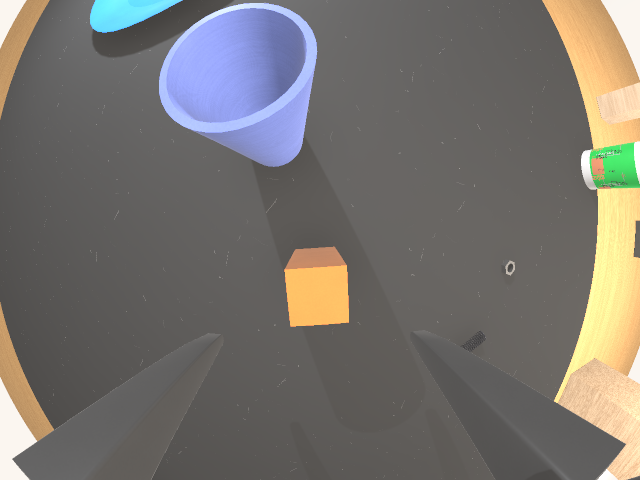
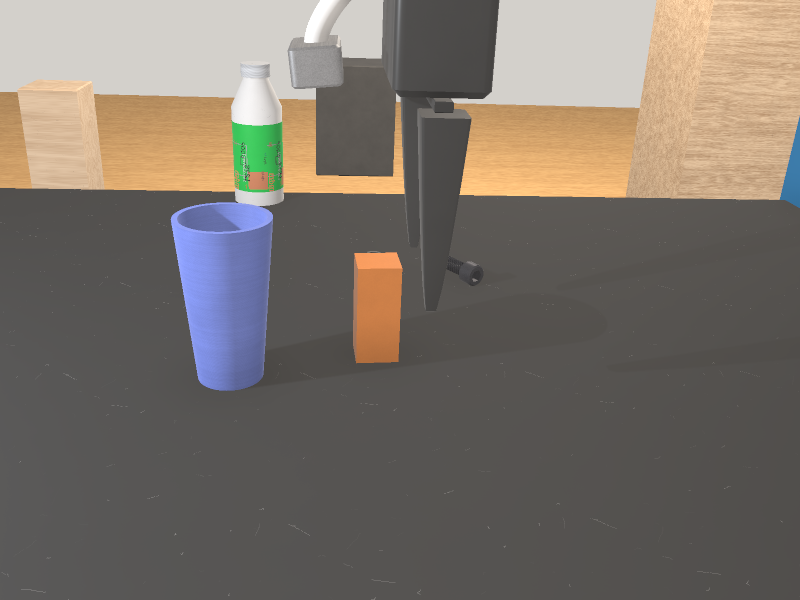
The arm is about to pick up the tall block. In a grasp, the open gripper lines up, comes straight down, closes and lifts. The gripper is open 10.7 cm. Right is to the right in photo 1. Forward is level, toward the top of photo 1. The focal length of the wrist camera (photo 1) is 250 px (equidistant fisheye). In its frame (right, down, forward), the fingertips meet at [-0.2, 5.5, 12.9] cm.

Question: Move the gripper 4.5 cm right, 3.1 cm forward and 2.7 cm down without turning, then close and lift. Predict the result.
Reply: A finger hits the tall block on the way in.
